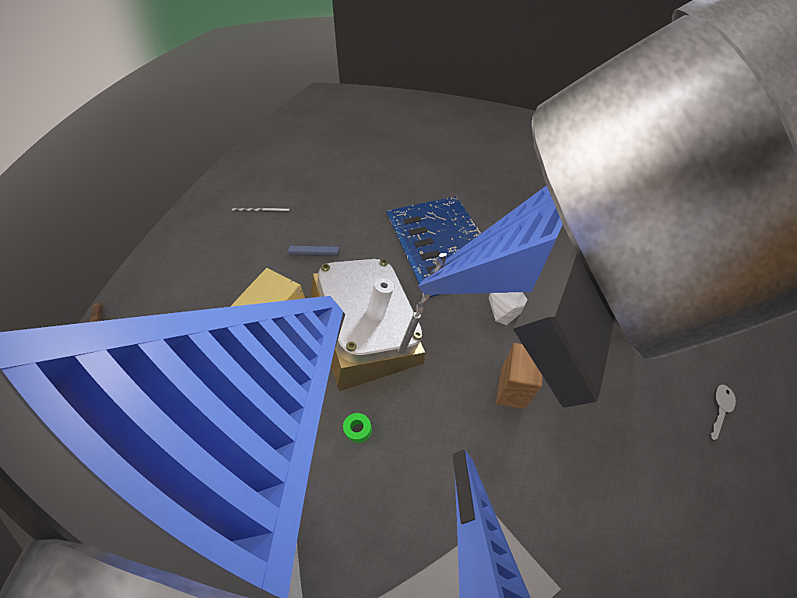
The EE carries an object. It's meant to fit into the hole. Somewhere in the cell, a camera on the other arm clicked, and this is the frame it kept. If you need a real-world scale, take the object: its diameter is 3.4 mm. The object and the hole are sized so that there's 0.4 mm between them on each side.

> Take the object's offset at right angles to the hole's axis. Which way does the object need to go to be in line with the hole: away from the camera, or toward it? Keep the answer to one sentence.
It needs to go away from the camera.
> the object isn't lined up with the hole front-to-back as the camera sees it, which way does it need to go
back, away from the camera
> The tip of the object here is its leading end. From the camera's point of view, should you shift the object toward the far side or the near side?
The far side
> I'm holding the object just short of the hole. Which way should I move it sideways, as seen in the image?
Left.
